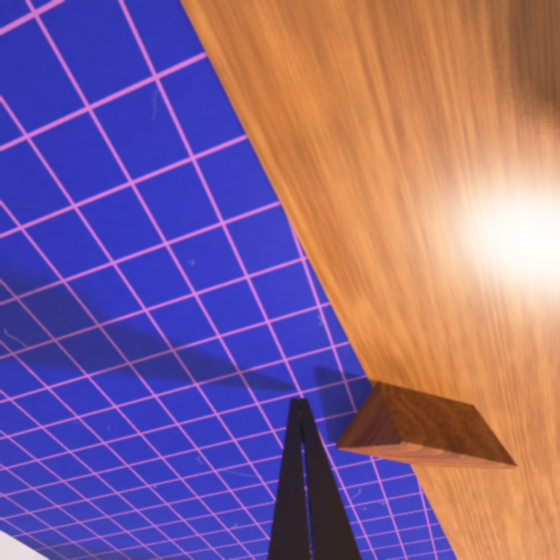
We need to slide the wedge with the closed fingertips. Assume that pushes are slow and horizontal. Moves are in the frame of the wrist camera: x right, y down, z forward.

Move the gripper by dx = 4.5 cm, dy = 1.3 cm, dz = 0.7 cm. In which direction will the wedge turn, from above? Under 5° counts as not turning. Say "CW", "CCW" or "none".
none

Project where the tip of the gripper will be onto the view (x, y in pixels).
(384, 418)

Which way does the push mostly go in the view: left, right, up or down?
right

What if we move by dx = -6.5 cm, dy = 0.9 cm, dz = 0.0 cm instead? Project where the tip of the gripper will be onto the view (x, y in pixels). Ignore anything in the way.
(169, 418)
